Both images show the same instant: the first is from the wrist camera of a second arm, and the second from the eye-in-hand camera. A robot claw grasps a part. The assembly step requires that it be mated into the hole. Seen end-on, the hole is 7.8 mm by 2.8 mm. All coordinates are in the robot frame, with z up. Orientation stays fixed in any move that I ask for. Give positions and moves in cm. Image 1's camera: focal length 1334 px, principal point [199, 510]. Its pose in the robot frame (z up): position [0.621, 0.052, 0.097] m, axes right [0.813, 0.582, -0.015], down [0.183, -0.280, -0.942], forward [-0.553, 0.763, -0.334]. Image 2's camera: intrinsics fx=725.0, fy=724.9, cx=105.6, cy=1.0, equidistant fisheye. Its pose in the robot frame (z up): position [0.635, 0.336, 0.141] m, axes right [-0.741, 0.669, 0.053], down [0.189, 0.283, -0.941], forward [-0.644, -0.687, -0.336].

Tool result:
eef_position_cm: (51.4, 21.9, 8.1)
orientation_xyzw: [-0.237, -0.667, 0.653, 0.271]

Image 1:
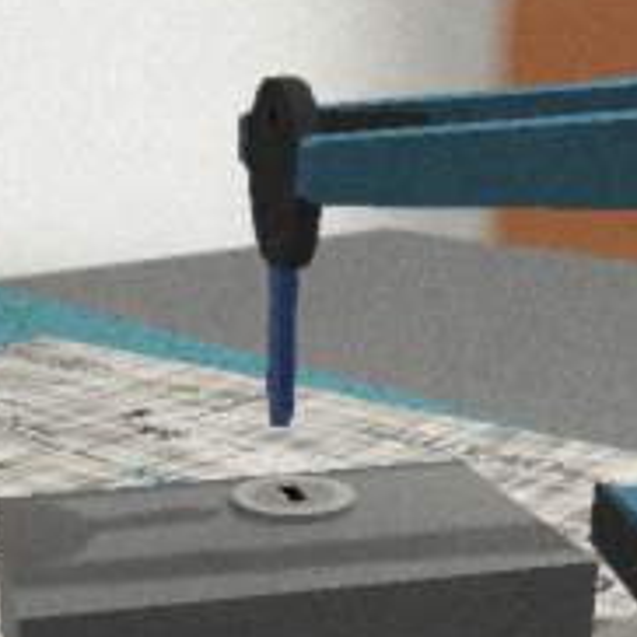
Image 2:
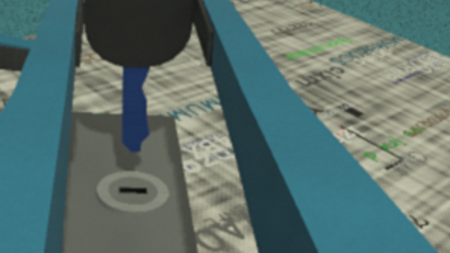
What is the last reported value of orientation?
[-0.237, -0.667, 0.653, 0.271]
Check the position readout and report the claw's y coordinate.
21.9
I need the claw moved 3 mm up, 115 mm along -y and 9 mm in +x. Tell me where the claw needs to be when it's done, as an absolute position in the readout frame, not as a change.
(52.3, 10.4, 8.4)
